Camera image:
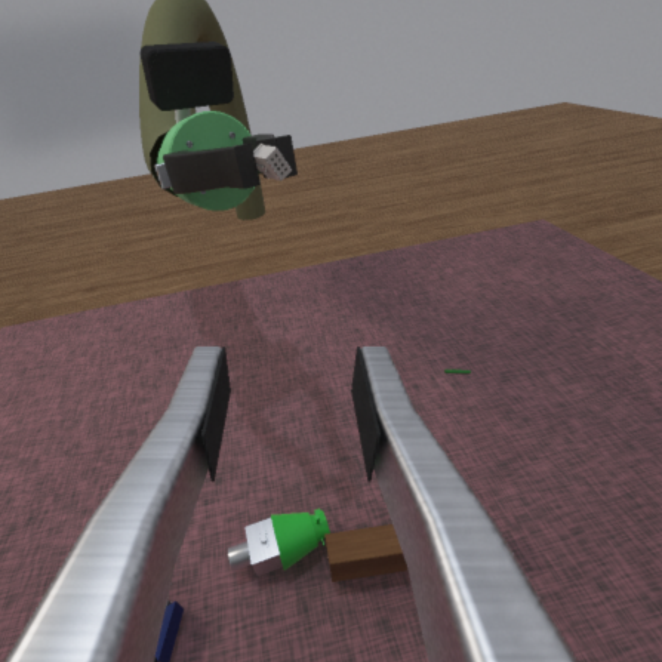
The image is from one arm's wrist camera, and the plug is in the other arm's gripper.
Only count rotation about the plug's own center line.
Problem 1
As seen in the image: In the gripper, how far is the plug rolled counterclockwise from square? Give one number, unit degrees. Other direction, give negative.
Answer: 29

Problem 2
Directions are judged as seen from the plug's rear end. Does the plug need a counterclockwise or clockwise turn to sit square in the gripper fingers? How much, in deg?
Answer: 29° counterclockwise

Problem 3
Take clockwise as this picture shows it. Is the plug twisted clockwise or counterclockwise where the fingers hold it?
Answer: counterclockwise
